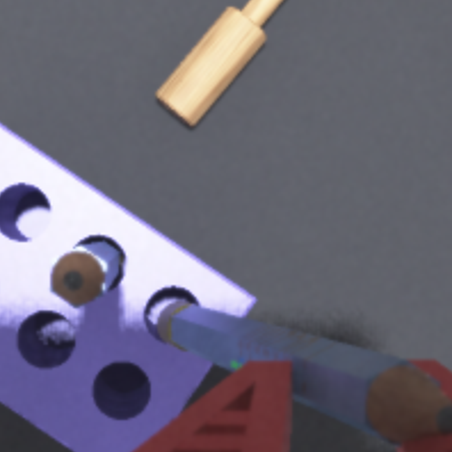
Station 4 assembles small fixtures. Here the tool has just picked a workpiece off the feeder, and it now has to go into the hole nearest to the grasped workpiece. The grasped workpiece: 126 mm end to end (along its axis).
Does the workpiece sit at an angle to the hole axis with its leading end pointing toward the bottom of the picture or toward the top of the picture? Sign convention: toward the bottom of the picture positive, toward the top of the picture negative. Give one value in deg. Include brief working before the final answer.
Leading end at (178, 323)
50 mm back along its center line: (244, 347)
If it were straight, that would be at (188, 349)
The difference has a component of 1.9 px toward the top of the picture
At about 7.7 px/mm, that's 1.9 / 7.7 = 0.2 mm
Its rear end leans asin(0.2 / 50) = 0° that way
So: 0

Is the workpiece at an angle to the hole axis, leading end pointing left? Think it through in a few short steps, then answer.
Leading end at (178, 323)
50 mm back along its center line: (244, 347)
If it were straight, that would be at (188, 349)
The difference has a component of 56.2 px right
At about 7.69 px/mm, that's 56.2 / 7.69 = 7.3 mm
Its rear end leans asin(7.3 / 50) = 8° that way, so its leading end points left
So: yes
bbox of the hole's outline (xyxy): [143, 285, 202, 344]
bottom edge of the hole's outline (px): (173, 344)
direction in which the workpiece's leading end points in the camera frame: [-0.18, 0.01, 0.98]

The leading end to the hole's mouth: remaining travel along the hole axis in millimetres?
Hard to tell when looking along the axis: probably 0 to 23 mm. A side view would settle it.
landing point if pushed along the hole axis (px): (176, 320)
